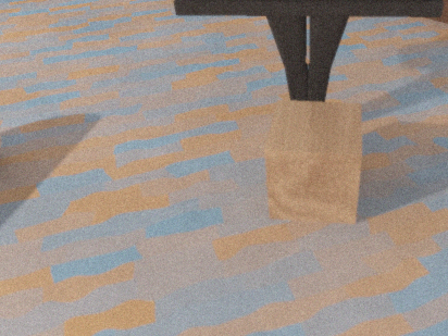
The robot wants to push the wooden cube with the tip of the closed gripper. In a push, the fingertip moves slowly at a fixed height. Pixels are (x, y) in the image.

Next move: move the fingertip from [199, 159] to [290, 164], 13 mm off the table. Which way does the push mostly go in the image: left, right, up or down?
right

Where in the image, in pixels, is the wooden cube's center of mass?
[315, 160]

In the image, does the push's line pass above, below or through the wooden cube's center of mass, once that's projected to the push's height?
Through it

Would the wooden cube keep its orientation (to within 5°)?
Yes.
